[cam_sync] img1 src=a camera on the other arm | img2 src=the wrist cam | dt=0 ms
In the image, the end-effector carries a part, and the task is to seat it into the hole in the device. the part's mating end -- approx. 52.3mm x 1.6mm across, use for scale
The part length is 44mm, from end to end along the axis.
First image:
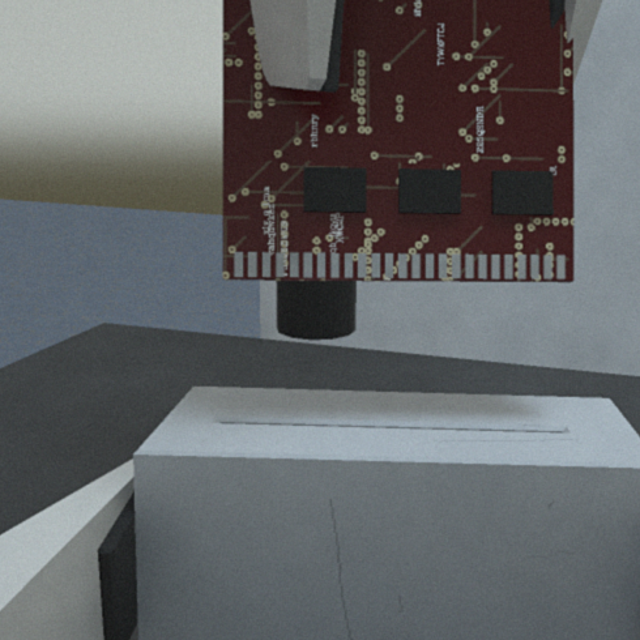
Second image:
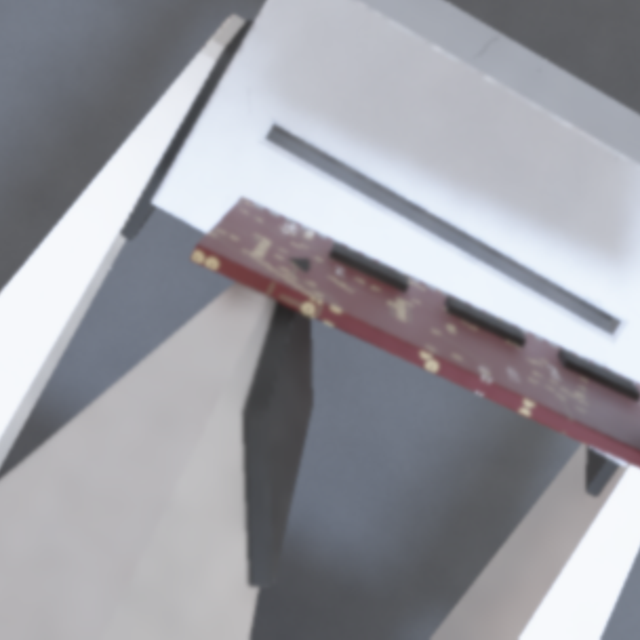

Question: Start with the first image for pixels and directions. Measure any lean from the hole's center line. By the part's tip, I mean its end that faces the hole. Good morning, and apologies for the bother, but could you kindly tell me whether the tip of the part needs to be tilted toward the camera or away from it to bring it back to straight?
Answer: Away

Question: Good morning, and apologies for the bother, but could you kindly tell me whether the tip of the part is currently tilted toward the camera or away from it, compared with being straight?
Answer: Toward

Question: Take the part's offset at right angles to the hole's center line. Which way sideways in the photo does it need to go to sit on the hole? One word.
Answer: left

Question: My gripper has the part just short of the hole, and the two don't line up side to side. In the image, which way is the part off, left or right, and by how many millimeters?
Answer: Right, 0.7 mm

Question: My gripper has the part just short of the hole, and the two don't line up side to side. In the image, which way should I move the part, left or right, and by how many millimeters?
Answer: Left, 0.7 mm

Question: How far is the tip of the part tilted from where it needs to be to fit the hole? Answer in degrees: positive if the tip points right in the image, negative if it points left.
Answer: +2°
